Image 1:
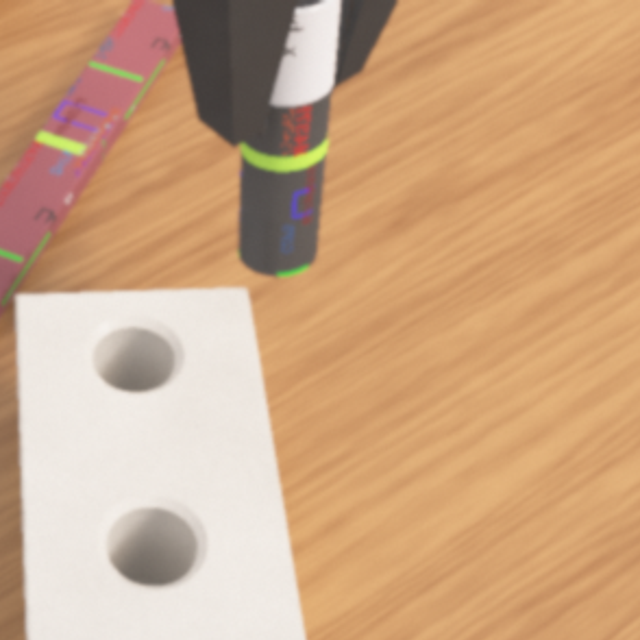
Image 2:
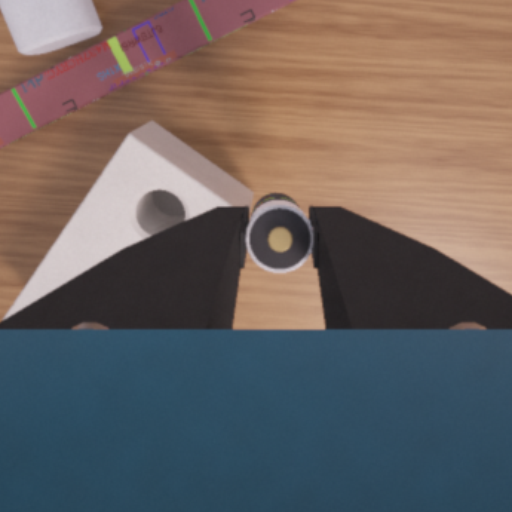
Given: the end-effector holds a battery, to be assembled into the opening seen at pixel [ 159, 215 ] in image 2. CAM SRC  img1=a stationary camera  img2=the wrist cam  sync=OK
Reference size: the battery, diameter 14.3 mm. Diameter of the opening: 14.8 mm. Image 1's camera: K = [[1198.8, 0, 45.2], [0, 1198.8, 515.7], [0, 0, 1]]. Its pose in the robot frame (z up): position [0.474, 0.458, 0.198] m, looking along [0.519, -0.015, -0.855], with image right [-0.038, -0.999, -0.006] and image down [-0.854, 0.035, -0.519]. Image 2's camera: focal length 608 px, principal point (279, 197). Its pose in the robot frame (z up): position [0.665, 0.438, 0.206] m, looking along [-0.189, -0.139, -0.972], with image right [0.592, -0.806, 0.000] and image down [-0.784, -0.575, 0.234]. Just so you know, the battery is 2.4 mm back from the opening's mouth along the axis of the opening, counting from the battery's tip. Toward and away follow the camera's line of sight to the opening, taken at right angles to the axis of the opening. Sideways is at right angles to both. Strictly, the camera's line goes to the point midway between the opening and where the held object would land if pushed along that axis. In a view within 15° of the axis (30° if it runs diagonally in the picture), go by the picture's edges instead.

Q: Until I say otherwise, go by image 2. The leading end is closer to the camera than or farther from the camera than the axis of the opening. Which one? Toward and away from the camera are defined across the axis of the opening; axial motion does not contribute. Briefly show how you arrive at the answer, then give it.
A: Image 2: leading end at (276, 217), opening at (159, 215)
Image 1: leading end at (277, 253), opening at (134, 354)
Let g be the gap along the axis, d the offset away from image 2's camera, and s the offset to the right in image 2
s ≈ 32.0 mm
In image 2 it looks -18.8 mm out along the axis: 0.32 g + 0.91 d - 0.26 s = -18.8
In image 1 it looks 20.2 mm out along the axis: 0.63 g - 0.71 d + 0.31 s = 20.2
Solving: g = 2.4 mm, d = -12.4 mm
=> Closer

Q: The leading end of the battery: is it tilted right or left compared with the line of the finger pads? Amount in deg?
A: Left, 1 degree

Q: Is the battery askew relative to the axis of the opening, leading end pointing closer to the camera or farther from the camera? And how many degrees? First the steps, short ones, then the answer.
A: If it were straight, the battery would be seen about 15° from end-on
It's seen about 5° from end-on
Its tail end leans 15 - 5 = 10° closer to the camera, so its leading end points farther from the camera
=> Farther, 10 degrees
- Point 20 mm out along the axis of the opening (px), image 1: (141, 275)
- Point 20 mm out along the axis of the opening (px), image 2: (144, 235)
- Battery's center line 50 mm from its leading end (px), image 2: (280, 238)
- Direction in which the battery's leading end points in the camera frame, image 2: [-0.02, -0.06, 1.00]
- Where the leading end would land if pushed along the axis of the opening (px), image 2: (276, 214)
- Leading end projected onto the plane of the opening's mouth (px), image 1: (275, 262)

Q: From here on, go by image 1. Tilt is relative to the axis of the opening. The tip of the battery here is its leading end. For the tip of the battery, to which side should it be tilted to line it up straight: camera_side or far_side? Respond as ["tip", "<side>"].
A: ["tip", "far_side"]
